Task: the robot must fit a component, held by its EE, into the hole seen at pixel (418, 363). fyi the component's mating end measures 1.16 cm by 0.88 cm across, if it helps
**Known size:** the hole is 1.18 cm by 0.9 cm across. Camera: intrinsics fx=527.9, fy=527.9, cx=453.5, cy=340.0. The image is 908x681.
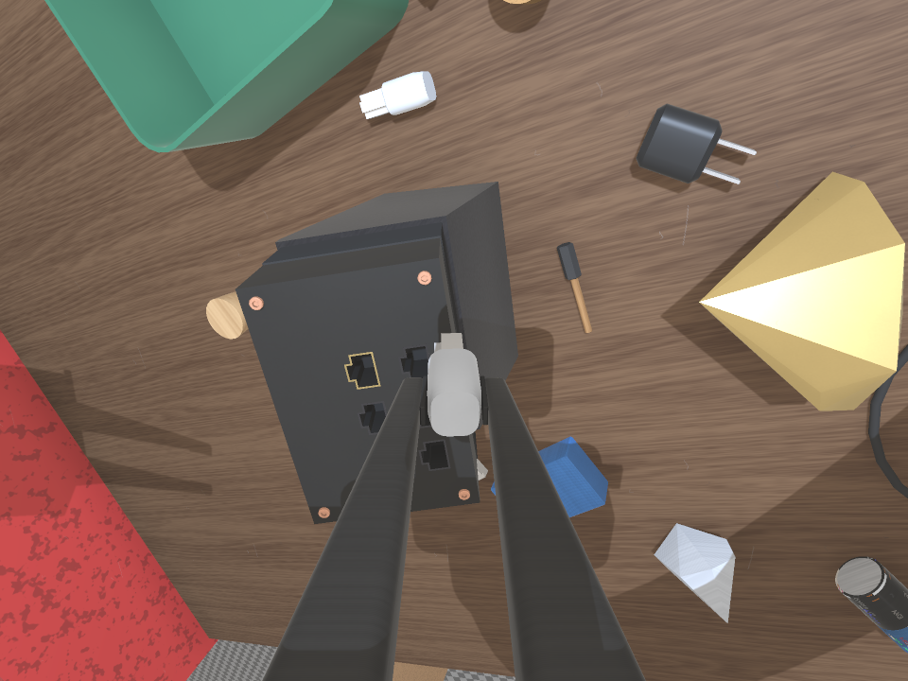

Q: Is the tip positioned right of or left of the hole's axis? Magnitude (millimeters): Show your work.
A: Tip at (451, 349), hole at (418, 363)
Gap along the axis ≈ 6.3 mm
Pushed straight in, it lands at (451, 341)
Its miss has a component of 31.7 px right
Scale that way ≈ 2.96 px/mm
Offset = 31.7 / 2.96 = 10.7 mm
=> 10.7 mm right
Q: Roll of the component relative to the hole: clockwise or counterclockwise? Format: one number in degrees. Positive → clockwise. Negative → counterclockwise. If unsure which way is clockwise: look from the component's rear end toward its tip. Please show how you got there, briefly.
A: Across its tip, its midline runs from (437, 349) to (464, 348)
Matched to the hole, that would run from (437, 351) to (464, 347)
So it's rolled about 9° clockwise
=> 9
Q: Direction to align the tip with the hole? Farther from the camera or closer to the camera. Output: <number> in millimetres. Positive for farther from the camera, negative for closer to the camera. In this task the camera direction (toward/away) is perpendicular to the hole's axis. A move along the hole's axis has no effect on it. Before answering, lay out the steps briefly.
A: Tip at (451, 349), hole at (418, 363)
Gap along the axis ≈ 6.3 mm
Pushed straight in, it lands at (451, 341)
Its miss has a component of 23.5 px closer to the camera
Scale that way ≈ 2.68 px/mm
Offset = 23.5 / 2.68 = 8.8 mm
=> 8.8
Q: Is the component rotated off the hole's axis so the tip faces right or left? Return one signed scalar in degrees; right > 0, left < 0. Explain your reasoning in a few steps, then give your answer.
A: Tip at (451, 349)
30 mm back along its center line: (454, 398)
If it were straight, that would be at (452, 395)
The difference has a component of 2.2 px right
At about 3.67 px/mm, that's 2.2 / 3.67 = 0.6 mm
Its rear end leans asin(0.6 / 30) = 1° that way, so its tip points left
=> -1
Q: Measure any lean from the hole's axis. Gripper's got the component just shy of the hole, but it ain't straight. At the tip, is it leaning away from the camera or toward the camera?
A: Toward
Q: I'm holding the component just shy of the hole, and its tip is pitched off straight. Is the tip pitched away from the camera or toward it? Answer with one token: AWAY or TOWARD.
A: TOWARD
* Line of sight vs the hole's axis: 26°
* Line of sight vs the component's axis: 27°
